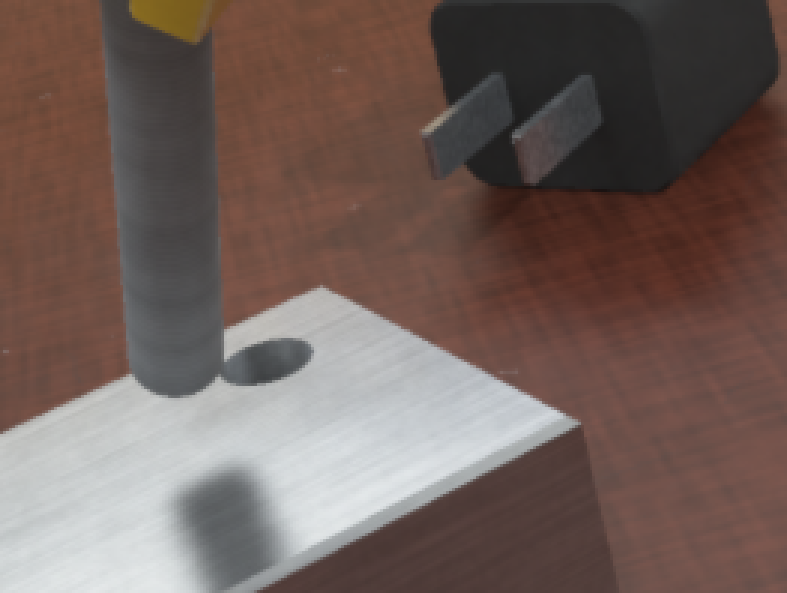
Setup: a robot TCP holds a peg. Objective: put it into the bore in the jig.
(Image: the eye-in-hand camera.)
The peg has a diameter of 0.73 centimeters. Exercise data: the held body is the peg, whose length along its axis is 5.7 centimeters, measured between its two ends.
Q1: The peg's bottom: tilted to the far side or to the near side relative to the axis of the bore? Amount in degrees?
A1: far side, 31°

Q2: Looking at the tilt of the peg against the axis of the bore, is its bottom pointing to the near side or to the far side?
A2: far side

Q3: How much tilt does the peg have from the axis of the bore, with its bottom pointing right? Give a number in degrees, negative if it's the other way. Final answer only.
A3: -8

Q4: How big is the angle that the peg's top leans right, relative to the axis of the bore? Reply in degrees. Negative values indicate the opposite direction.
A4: 8

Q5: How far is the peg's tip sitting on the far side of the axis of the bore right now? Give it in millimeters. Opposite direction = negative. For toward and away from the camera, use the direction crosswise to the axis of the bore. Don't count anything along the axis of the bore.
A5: -7

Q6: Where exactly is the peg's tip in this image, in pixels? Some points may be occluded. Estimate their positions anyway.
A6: x=176, y=364

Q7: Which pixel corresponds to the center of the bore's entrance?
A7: x=266, y=362

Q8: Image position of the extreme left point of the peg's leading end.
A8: x=142, y=371

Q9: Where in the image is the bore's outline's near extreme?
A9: x=272, y=382

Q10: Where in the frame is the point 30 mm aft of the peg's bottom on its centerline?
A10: x=161, y=101

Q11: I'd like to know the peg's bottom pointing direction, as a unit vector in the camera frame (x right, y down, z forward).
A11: [0.01, 0.75, 0.66]

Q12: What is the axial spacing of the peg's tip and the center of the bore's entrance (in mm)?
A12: 5 mm

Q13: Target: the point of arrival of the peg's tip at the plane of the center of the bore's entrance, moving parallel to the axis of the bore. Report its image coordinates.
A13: x=192, y=423
